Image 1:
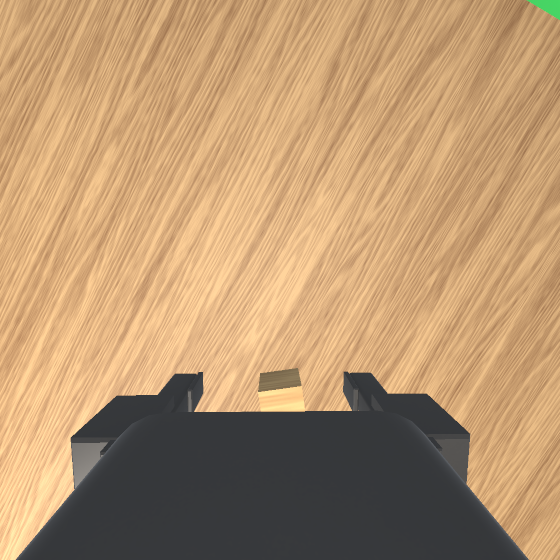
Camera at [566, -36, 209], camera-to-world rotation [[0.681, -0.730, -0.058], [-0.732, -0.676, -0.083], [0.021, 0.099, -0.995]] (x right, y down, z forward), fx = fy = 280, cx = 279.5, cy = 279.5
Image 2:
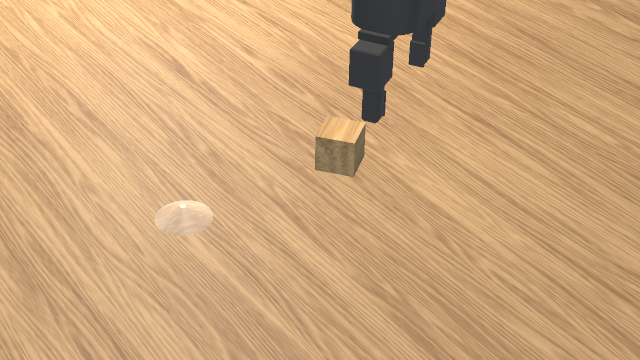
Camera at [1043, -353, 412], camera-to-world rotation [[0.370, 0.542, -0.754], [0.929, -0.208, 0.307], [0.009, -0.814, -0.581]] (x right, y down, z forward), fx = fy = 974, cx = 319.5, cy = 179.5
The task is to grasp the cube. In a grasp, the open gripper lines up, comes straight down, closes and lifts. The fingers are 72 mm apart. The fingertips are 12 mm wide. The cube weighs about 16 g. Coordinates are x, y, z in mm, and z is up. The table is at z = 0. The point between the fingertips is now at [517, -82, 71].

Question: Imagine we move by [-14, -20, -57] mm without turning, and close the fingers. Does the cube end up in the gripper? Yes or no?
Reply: Yes

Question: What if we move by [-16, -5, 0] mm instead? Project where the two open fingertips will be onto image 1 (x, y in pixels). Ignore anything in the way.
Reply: [190, 411] and [328, 410]

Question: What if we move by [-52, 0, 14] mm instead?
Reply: [123, 473] and [275, 471]

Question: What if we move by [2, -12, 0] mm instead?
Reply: [223, 394] and [362, 393]

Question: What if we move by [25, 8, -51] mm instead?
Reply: [238, 314] and [342, 314]
